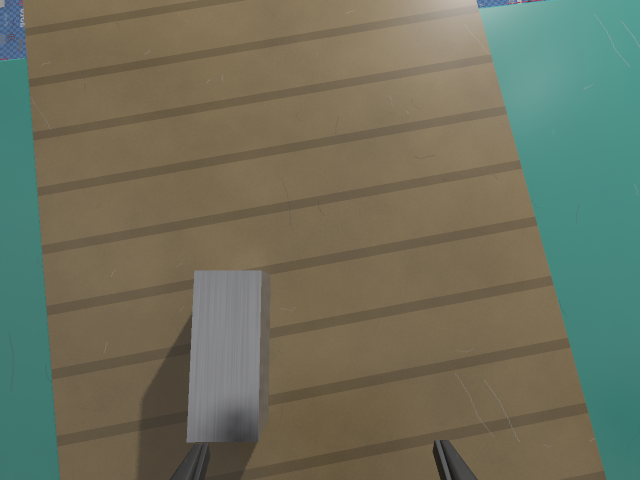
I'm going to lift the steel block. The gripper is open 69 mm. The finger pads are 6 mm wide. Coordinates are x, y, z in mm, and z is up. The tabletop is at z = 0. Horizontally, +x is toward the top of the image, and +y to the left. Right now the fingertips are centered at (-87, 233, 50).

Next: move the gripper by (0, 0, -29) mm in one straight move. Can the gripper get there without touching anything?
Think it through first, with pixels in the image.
Path of the gripper's tip: (321, 446) to (321, 418)
Height above the table: 50 mm to 21 mm
After 20 mm, a finger hits the steel block at (222, 432).
Answer: No.

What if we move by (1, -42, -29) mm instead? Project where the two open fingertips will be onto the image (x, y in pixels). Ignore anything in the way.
(341, 416) and (521, 413)
